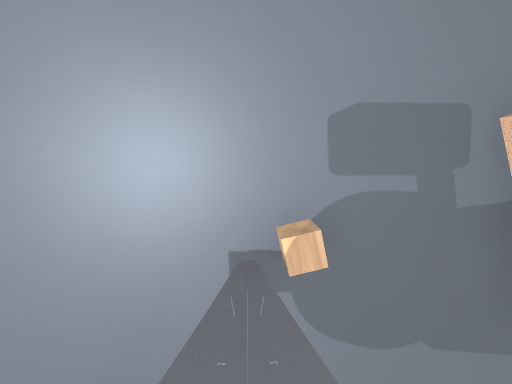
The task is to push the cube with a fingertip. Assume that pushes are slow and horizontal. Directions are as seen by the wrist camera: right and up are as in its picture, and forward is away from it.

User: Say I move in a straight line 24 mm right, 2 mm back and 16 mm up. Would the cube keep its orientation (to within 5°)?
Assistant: No.

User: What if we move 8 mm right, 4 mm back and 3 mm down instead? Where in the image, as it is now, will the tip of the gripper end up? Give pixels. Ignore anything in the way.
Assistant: (261, 270)

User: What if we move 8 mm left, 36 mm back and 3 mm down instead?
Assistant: (225, 295)

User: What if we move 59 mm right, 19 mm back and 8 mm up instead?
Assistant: (366, 258)

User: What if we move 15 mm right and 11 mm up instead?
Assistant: (274, 244)
